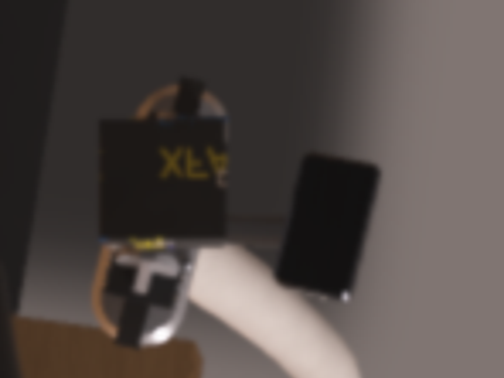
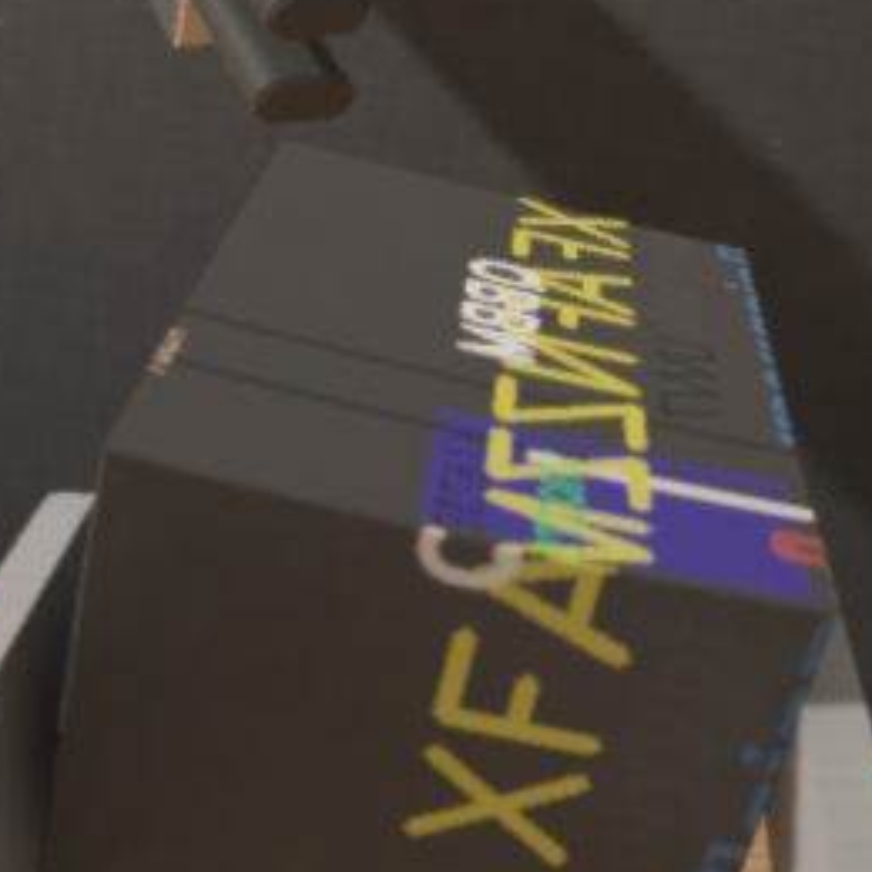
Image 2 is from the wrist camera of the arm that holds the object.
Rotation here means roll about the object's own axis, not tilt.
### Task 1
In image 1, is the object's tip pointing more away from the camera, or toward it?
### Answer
toward

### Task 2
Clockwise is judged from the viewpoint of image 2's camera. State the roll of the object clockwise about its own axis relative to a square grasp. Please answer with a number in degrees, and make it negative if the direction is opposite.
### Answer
+14.1
